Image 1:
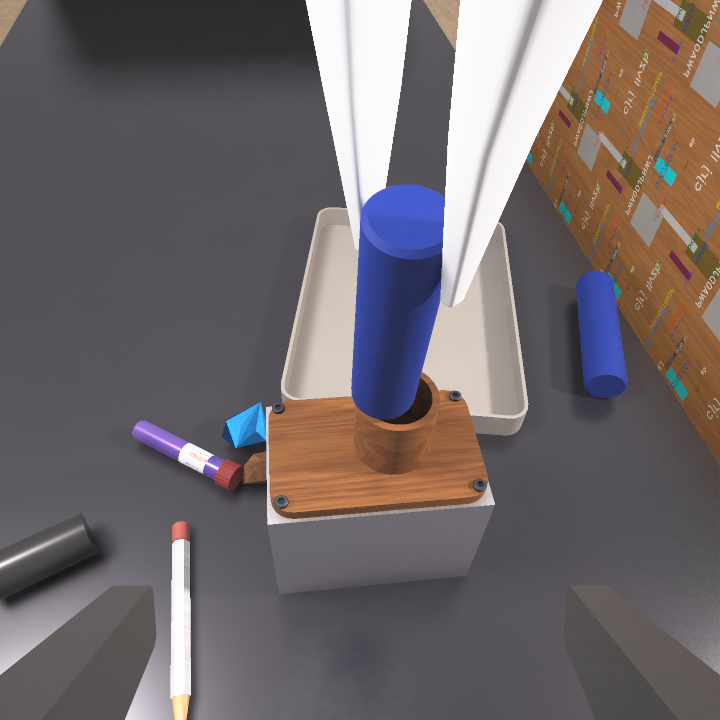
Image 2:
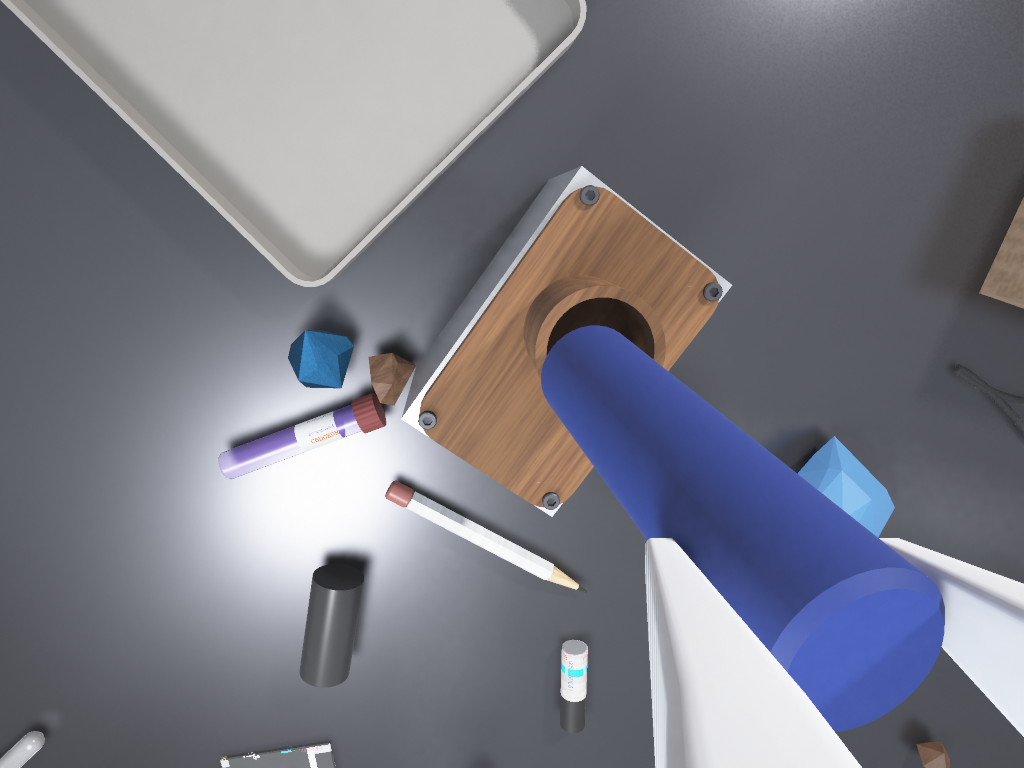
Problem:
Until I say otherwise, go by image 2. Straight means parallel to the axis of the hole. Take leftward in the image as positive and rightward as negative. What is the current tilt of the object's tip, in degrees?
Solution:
9°
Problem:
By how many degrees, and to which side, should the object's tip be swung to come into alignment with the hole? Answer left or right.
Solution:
9 degrees, right
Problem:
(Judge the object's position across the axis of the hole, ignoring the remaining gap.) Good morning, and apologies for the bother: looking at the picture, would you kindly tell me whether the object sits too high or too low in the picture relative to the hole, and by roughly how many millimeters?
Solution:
Too low, by 5.2 mm
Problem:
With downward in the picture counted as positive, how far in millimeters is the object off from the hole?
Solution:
+5.2 mm
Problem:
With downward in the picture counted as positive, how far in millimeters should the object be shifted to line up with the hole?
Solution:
-5.2 mm
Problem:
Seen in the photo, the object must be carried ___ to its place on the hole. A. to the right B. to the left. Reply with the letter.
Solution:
A
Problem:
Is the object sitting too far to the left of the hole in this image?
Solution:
Yes
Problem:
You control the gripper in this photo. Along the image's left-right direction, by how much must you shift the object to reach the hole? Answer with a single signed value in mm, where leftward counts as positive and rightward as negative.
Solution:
-4.7 mm
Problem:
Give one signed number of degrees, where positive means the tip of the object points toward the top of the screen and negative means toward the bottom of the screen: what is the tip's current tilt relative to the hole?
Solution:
8
